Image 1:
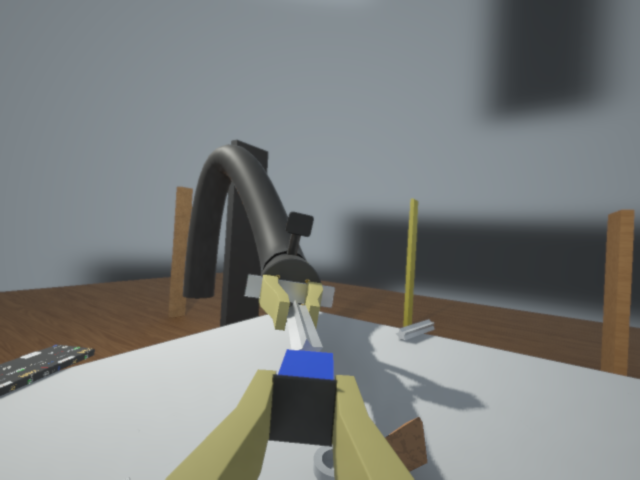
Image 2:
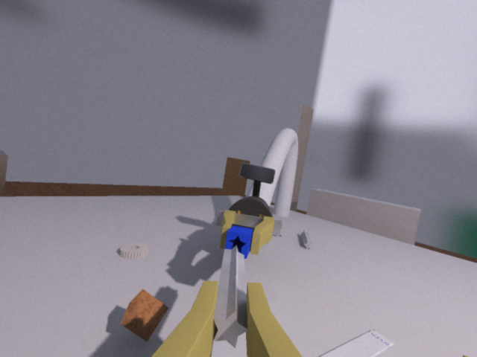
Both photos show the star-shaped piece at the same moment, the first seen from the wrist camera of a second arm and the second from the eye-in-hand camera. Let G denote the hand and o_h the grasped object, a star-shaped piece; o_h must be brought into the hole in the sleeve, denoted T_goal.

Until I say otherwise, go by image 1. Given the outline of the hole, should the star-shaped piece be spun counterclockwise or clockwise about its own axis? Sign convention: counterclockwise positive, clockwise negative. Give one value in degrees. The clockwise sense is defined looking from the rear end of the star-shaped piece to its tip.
+10.2
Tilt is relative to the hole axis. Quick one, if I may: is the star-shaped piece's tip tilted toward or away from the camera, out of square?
Toward
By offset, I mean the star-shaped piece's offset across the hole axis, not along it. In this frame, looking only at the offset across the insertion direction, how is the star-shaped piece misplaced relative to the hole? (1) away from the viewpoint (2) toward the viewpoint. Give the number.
1
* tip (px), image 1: (307, 354)
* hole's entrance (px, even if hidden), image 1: (307, 375)
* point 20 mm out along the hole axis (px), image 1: (310, 357)
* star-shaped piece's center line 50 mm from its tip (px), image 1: (300, 326)
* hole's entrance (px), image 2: (236, 244)
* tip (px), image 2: (233, 255)
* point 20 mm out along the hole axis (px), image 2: (232, 250)
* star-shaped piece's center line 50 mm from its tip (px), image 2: (231, 282)
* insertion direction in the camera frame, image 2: [0.16, 0.03, 0.99]
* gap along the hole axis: 26.6 mm
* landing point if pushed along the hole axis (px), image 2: (238, 246)
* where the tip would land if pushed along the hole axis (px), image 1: (303, 377)
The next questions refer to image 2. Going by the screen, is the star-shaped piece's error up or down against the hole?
The error is down on the screen.
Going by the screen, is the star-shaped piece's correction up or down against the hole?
The correction is up on the screen.
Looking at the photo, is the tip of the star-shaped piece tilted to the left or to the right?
To the left.
